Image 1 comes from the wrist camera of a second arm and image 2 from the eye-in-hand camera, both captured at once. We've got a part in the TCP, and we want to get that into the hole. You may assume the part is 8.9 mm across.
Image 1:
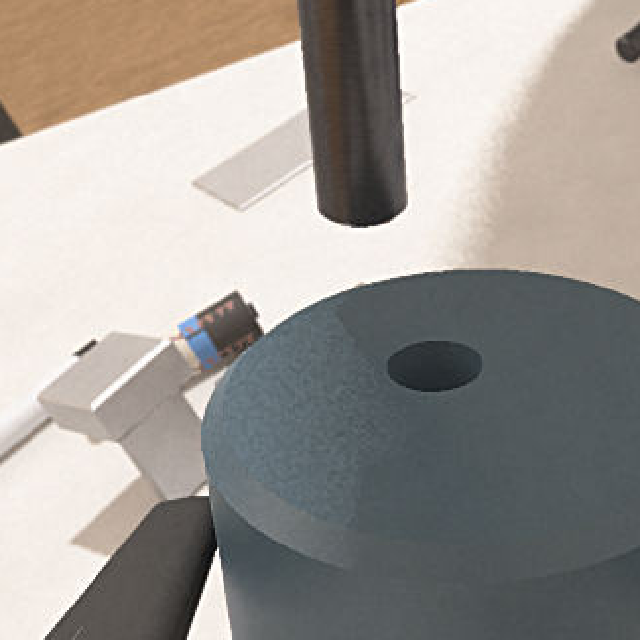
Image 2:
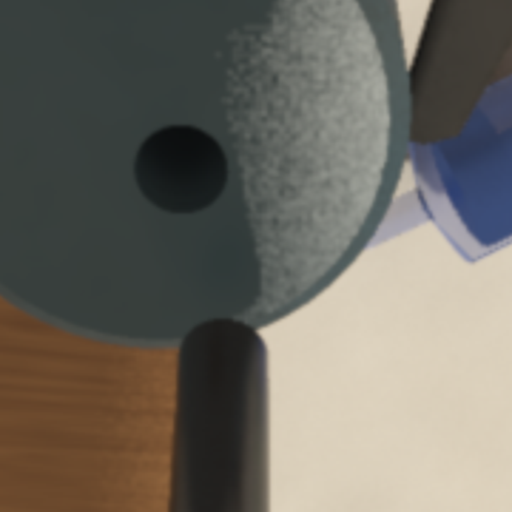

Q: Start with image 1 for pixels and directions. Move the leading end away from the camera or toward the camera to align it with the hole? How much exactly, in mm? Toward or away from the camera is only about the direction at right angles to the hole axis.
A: Toward, 14.3 mm
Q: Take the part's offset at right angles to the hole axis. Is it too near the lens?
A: No
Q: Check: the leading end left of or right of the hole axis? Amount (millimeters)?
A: Left, 5.9 mm
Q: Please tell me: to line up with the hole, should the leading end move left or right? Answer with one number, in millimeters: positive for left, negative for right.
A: -5.9
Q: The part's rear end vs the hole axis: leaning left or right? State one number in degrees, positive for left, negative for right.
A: 0
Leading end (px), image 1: (363, 212)
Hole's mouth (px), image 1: (434, 365)
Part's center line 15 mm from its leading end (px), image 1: (351, 65)
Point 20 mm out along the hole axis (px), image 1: (425, 169)
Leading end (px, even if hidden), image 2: (223, 354)
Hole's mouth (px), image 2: (181, 169)
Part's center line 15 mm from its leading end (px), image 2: (221, 434)
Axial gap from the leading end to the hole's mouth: 9.3 mm
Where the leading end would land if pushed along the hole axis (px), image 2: (225, 310)
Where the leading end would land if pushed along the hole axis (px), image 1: (369, 294)
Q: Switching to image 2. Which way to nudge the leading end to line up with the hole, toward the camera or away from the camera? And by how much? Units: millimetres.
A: Toward, 14.7 mm
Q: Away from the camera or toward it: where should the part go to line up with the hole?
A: Toward it
